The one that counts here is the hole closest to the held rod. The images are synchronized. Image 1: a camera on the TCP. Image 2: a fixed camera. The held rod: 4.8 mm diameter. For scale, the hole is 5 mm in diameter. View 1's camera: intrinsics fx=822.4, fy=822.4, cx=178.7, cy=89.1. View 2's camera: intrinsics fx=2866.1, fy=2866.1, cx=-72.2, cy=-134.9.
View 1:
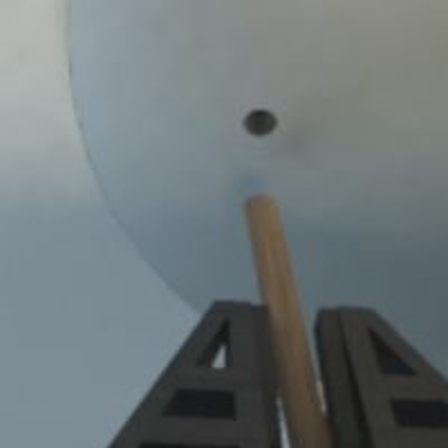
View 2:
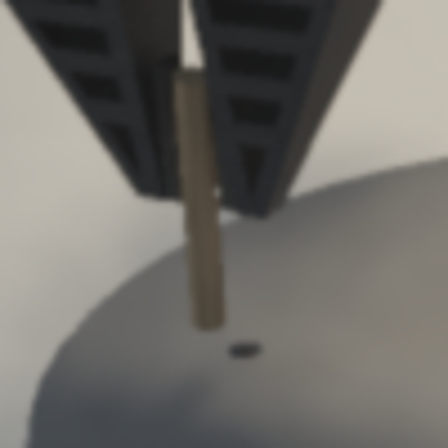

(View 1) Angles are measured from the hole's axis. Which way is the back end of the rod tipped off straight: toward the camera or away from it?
The back end is tipped away from the camera.
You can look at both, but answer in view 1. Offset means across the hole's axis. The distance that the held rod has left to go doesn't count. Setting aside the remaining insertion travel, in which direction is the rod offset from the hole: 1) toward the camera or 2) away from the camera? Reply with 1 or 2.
2
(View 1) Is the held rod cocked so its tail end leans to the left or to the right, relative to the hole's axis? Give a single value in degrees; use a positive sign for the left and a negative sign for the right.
-5
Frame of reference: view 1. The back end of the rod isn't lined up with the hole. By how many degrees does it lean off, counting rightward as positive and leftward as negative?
+5°
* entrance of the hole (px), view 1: (260, 122)
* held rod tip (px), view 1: (259, 205)
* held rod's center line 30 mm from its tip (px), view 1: (300, 401)
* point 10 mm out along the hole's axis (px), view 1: (265, 167)
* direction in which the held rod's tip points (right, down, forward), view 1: [-0.09, -0.67, 0.74]
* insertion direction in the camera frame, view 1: [0.01, -0.58, 0.82]
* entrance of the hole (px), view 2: (245, 350)
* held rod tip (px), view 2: (208, 321)
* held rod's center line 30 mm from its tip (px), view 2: (195, 131)
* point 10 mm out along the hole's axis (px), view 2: (238, 284)
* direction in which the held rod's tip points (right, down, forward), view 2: [0.10, 0.90, 0.43]
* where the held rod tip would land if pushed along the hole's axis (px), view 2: (214, 376)
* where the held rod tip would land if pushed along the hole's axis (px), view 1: (255, 167)
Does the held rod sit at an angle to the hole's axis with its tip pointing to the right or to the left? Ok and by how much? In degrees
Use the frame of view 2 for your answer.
left, 2°
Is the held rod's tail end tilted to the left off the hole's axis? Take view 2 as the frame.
no
